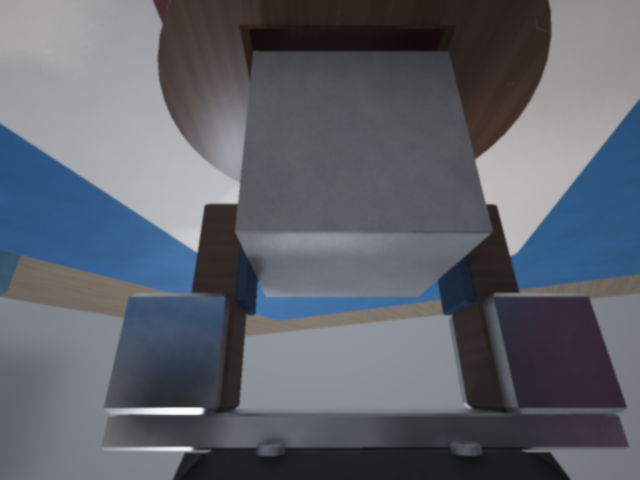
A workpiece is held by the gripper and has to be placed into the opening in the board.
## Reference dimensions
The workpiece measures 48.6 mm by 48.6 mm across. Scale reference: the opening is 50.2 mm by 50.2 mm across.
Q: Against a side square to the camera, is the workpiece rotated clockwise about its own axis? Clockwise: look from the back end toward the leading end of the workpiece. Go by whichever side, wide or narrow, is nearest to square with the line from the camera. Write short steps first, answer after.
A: Across its leading end, its midline runs from (265, 120) to (419, 120)
Square to the camera, that would run from (266, 127) to (422, 113)
So it's rolled about 7° clockwise
=> Yes

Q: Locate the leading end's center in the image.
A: (342, 120)

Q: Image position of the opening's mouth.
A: (339, 107)

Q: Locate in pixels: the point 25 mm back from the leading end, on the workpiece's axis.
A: (346, 188)

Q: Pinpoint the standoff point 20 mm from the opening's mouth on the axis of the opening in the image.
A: (342, 158)

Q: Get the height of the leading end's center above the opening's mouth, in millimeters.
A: 5.4

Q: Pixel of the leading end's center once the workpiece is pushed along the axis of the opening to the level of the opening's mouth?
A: (341, 107)

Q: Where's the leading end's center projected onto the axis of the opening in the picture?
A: (340, 120)

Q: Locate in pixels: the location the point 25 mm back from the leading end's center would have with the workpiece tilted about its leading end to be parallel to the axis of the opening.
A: (346, 188)
